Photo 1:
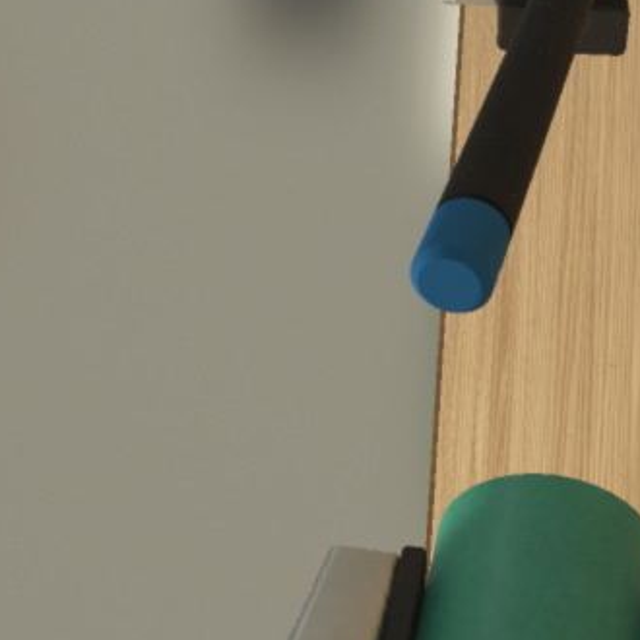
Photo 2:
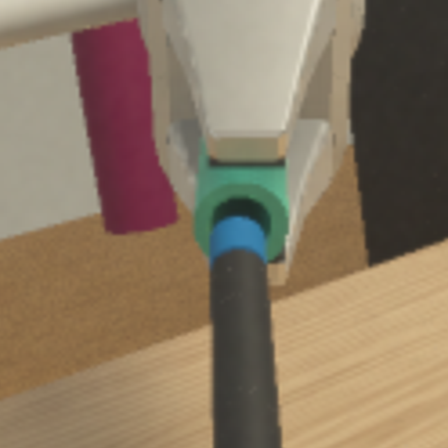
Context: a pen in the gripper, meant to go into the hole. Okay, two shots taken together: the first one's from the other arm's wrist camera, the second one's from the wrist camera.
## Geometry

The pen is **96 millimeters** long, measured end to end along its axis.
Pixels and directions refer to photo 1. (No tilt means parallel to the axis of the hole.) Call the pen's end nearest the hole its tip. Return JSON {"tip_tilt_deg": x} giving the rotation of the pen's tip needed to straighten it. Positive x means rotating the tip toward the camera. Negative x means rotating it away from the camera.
{"tip_tilt_deg": -2}
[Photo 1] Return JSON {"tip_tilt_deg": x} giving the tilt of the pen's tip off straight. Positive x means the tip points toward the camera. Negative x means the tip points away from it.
{"tip_tilt_deg": 2}
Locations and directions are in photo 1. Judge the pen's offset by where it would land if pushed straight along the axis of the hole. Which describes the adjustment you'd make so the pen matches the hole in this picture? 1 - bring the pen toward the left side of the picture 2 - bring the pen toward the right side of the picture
2
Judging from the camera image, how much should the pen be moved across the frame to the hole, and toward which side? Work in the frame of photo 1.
12 mm toward the right
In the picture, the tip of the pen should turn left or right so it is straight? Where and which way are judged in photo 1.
right
